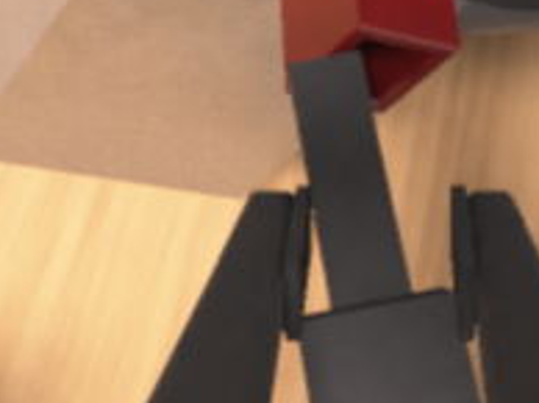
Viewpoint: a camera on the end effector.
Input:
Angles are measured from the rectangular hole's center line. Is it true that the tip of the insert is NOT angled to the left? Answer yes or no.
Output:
no
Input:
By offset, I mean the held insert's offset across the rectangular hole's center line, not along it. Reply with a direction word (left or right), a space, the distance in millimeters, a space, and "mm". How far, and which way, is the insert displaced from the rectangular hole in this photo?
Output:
left 5 mm
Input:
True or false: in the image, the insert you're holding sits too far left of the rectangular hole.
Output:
True
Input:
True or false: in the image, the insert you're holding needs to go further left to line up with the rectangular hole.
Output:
False
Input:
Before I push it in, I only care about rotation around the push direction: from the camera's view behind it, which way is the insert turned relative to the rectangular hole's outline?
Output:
Counterclockwise
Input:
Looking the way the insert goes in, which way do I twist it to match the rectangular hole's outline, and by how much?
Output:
Clockwise, 32°
